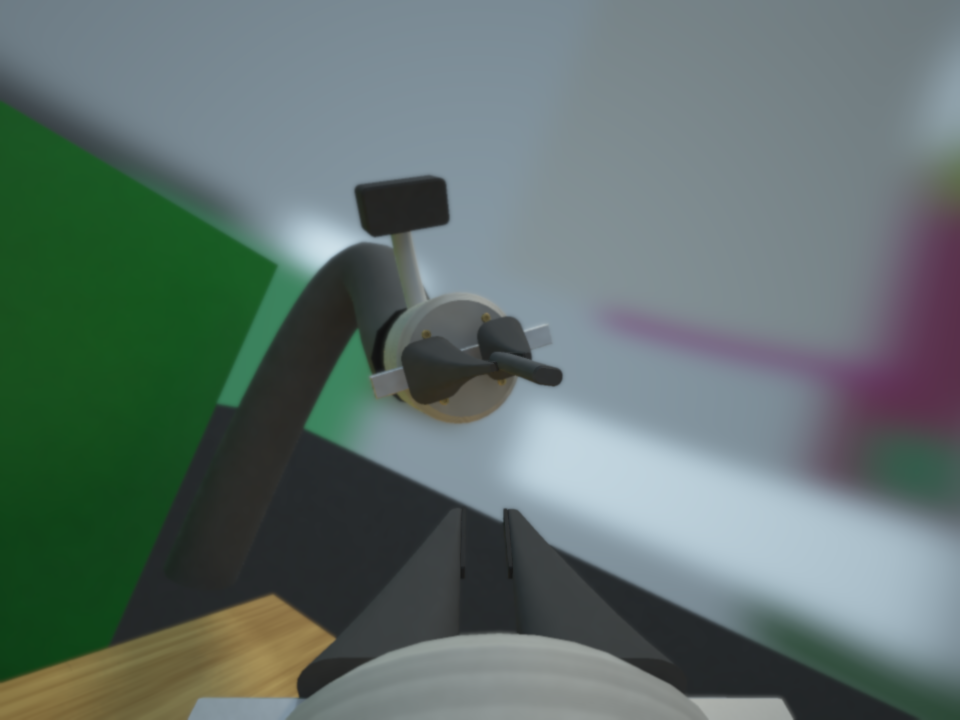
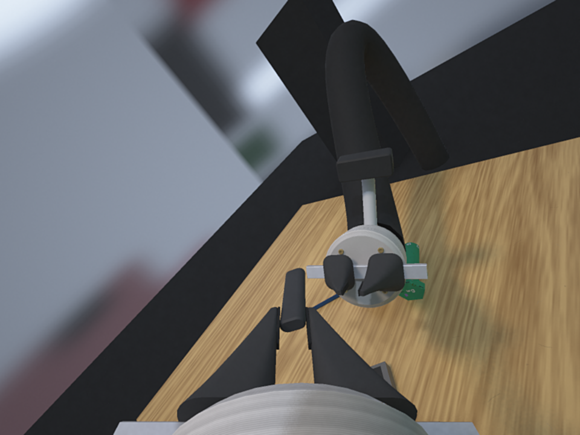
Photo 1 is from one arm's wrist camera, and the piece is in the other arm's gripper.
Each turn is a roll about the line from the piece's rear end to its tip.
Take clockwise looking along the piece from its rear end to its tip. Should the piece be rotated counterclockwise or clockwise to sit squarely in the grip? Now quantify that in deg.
Clockwise, 24°
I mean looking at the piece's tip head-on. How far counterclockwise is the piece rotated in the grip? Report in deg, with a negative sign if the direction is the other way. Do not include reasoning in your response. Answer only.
-24
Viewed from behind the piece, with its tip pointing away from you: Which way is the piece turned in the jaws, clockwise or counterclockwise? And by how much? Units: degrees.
Counterclockwise, 24°
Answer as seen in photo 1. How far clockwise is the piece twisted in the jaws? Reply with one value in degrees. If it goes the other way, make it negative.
24
